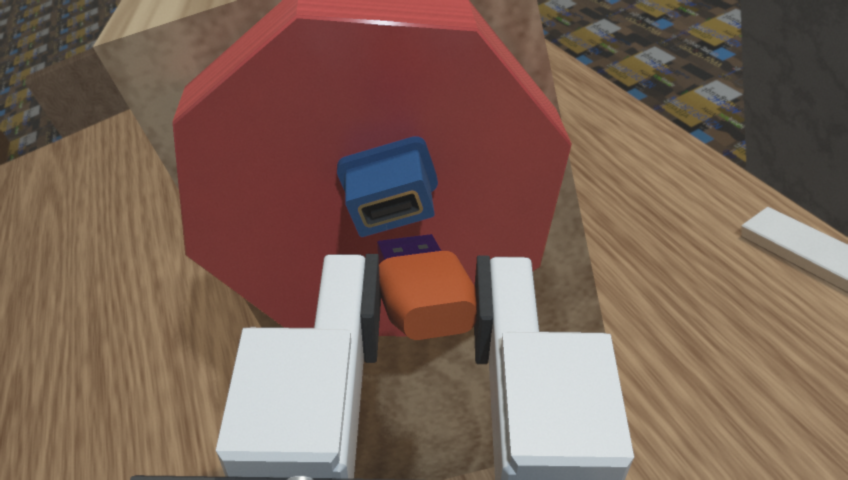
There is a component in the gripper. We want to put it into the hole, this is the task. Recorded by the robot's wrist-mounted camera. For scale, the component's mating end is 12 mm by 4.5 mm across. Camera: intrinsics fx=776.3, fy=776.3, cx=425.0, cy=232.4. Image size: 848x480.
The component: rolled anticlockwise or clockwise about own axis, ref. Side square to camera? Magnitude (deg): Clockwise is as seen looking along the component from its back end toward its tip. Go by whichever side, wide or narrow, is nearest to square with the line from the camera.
20 deg clockwise
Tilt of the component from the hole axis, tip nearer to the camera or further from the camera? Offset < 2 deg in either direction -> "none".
further
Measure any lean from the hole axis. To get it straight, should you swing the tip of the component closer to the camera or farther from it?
closer
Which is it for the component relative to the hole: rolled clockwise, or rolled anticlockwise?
clockwise
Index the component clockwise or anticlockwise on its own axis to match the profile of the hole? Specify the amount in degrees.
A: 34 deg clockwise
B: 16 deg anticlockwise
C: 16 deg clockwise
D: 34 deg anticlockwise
B
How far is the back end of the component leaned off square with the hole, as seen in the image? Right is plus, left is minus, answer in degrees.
9°
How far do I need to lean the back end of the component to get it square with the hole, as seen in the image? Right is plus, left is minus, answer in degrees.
-9°
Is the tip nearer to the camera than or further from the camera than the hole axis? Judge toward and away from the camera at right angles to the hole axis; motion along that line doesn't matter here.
nearer
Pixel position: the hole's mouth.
(390, 209)
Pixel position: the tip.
(405, 246)
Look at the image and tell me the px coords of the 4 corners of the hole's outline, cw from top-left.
(360, 208), (413, 192), (420, 210), (367, 225)
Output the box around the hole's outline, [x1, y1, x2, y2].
[360, 192, 420, 225]
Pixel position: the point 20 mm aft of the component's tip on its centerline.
(426, 291)
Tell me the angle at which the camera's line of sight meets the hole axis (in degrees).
36
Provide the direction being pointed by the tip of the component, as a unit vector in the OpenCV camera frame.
[-0.22, -0.41, 0.89]
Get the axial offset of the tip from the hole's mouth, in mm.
15
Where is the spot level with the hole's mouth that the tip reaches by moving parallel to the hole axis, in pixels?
(401, 204)
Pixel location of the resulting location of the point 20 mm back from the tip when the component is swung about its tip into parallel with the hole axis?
(411, 311)
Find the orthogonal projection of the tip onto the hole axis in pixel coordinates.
(393, 251)
